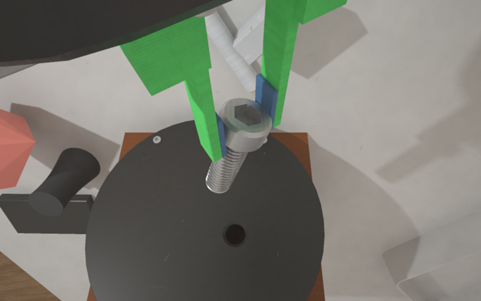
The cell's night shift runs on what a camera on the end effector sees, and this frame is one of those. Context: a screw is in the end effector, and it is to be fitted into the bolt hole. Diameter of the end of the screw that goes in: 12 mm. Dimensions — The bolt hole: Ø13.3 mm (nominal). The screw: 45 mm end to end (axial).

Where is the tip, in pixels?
x=218, y=182
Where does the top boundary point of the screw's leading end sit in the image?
x=217, y=172
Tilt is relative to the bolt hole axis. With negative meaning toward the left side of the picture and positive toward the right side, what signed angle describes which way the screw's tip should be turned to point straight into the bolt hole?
+18°
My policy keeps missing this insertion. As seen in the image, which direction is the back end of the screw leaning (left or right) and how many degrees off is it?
Right, 18 degrees
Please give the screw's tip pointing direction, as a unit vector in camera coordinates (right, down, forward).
[-0.28, 0.60, 0.75]
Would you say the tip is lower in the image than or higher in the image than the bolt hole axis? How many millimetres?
11.9 mm higher
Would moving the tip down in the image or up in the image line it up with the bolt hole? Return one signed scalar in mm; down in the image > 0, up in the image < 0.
11.9
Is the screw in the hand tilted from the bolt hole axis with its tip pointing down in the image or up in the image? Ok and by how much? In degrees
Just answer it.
12 deg down
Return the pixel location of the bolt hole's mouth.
x=235, y=233
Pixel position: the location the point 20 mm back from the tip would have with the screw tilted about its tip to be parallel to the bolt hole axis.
x=213, y=165
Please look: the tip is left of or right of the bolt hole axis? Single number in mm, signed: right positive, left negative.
-5.4
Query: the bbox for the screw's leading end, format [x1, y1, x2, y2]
[205, 172, 230, 193]
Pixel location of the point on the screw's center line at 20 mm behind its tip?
x=229, y=157
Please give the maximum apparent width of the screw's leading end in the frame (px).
25
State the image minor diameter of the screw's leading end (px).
21
